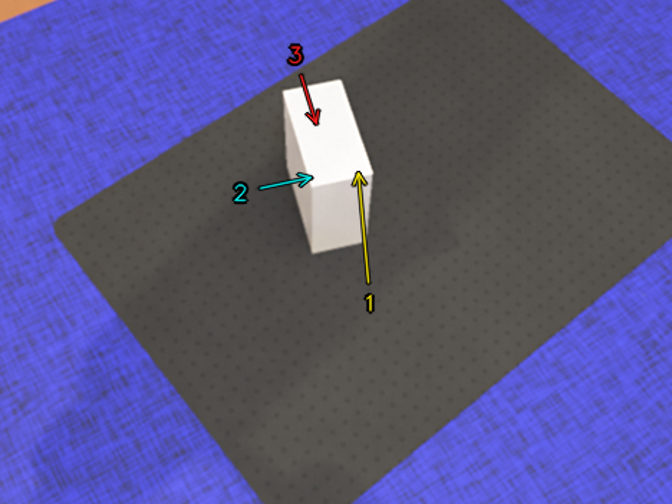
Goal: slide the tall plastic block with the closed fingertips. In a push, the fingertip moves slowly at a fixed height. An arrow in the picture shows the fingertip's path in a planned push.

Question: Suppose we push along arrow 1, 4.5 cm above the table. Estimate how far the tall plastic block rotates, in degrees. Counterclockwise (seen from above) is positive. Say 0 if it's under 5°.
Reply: 31
